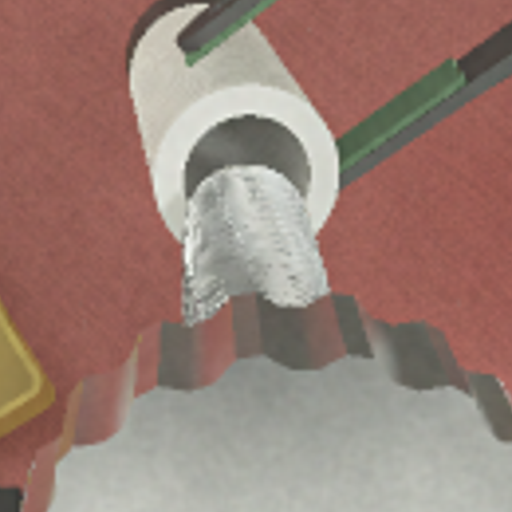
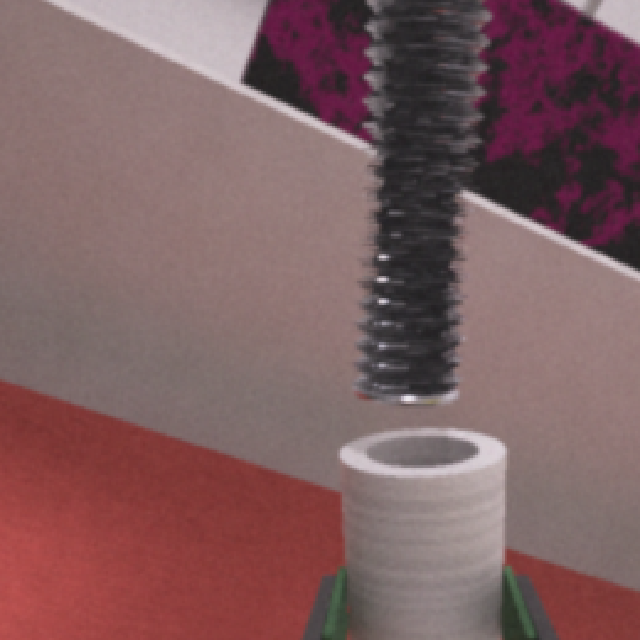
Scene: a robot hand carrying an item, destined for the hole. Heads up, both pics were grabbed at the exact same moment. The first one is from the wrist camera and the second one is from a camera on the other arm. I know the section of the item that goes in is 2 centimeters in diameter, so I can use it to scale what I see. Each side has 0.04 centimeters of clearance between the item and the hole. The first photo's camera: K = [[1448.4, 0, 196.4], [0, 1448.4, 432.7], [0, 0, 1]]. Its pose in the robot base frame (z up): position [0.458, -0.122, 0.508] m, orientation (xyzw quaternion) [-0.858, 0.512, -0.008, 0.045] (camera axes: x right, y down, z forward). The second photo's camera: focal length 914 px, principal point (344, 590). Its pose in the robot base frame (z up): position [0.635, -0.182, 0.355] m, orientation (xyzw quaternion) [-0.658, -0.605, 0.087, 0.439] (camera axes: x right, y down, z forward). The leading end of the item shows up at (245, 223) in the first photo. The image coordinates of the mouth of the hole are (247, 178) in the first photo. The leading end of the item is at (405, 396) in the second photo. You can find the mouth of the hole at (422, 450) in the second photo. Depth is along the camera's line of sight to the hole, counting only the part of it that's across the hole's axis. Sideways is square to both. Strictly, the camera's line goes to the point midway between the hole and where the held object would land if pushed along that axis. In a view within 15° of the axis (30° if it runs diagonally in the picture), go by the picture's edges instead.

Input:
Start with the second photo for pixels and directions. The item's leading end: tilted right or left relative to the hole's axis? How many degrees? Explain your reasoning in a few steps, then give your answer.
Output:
Leading end at (405, 396)
50 mm back along its center line: (424, 84)
If it were straight, that would be at (399, 83)
The difference has a component of 25.4 px right
At about 6.27 px/mm, that's 25.4 / 6.27 = 4.1 mm
Its tail end leans asin(4.1 / 50) = 5° that way, so its leading end points left
Answer: left, 5°

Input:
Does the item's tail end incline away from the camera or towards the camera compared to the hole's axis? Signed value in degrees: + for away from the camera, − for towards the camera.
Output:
3

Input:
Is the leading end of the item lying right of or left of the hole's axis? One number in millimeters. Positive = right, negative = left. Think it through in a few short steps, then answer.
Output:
Leading end at (405, 396), hole at (422, 450)
Gap along the axis ≈ 9.2 mm
Pushed straight in, it lands at (406, 445)
Its miss has a component of 15.1 px left
Scale that way ≈ 5.44 px/mm
Offset = 15.1 / 5.44 = 2.8 mm
Answer: -2.8

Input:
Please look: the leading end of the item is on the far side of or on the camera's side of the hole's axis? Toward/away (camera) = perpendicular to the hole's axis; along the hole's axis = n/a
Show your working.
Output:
The second photo: leading end at (405, 396), hole at (422, 450)
The first photo: leading end at (245, 223), hole at (247, 178)
Let g be the gap along the axis, d the offset away from the second photo's camera, and s the offset to the right in the second photo
s ≈ -2.8 mm
In the second photo it looks 9.8 mm out along the axis: 0.96 g + 0.28 d = 9.8
In the first photo it looks -3.0 mm across the axis (right is positive): -0.97 d - 0.23 s = -3.0
Solving: g = 9.1 mm, d = 3.8 mm
Answer: far side
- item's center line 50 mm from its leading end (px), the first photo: (259, 332)
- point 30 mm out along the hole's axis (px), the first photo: (273, 237)
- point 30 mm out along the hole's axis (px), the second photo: (419, 277)
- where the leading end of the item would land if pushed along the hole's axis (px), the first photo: (238, 205)

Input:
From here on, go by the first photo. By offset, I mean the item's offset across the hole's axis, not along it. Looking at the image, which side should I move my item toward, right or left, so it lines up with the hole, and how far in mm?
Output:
Right, 2.9 mm

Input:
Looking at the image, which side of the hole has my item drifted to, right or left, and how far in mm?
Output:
Left, 2.9 mm

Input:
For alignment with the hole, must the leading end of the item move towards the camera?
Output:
yes

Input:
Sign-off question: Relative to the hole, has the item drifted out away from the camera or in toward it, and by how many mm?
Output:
Out away from the camera, 3.6 mm
